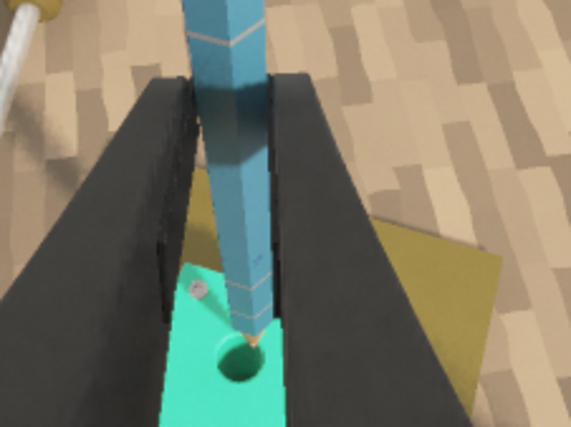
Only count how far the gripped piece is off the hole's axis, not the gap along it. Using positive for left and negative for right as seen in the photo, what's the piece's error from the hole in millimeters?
-3.4 mm
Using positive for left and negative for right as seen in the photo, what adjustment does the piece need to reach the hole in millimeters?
+3.4 mm
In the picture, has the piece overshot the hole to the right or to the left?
It has overshot to the right.
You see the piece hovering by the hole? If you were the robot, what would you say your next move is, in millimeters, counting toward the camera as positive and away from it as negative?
+1.1 mm
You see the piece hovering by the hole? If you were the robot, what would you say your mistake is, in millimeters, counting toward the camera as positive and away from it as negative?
-1.1 mm
